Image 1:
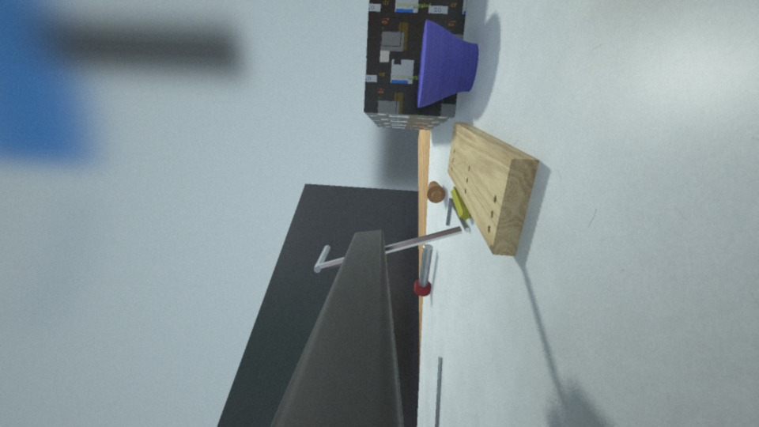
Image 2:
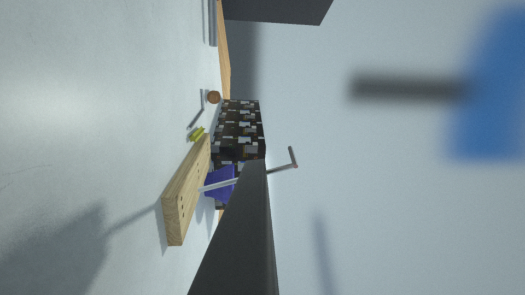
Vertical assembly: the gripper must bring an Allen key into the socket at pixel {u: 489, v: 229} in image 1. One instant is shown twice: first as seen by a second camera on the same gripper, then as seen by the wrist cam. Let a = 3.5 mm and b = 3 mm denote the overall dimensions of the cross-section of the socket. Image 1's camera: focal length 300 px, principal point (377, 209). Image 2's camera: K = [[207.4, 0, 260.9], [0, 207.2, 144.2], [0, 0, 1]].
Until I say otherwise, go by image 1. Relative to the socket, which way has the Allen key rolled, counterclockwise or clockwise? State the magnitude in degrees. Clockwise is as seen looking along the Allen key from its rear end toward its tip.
Can't tell exactly from this view: somewhere between 11 deg clockwise and 38 deg counterclockwise. A closer look or another angle would help.
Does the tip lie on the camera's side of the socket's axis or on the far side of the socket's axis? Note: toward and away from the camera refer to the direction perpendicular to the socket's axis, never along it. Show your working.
Image 1: tip at (461, 229), socket at (489, 229)
Image 2: tip at (198, 190), socket at (181, 198)
Let g be the gap along the axis, d the offset away from image 1's camera, and s the offset downward in image 1
s ≈ 1.0 mm
In image 1 it looks 10.8 mm out along the axis: 0.95 g + 0.3 d = 10.8
In image 2 it looks -5.0 mm across the axis (down is positive): -0.87 d - 0.5 s = -5.0
Solving: g = 9.7 mm, d = 5.2 mm
Answer: Far side
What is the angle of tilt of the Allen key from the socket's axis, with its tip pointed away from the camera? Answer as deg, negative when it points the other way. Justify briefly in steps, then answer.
If it were straight, the Allen key would be seen about 77° from end-on
It's seen about 82° from end-on
Its rear end leans 82 - 77 = 5° away from the camera, so its tip points towards the camera
Answer: -5
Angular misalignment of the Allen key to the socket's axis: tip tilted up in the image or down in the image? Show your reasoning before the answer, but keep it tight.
Tip at (461, 229)
50 mm back along its center line: (347, 260)
If it were straight, that would be at (341, 221)
The difference has a component of 39.2 px down in the image
At about 2.35 px/mm, that's 39.2 / 2.35 = 16.7 mm
Its rear end leans asin(16.7 / 50) = 20° that way, so its tip points up in the image
Answer: Up
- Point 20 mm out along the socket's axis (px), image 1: (438, 225)
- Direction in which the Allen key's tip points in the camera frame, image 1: [0.96, -0.27, -0.10]
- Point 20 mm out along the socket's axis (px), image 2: (214, 198)
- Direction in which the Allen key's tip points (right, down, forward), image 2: [-0.96, 0.27, 0.11]
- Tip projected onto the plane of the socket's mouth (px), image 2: (183, 190)
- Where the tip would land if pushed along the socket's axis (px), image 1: (484, 231)
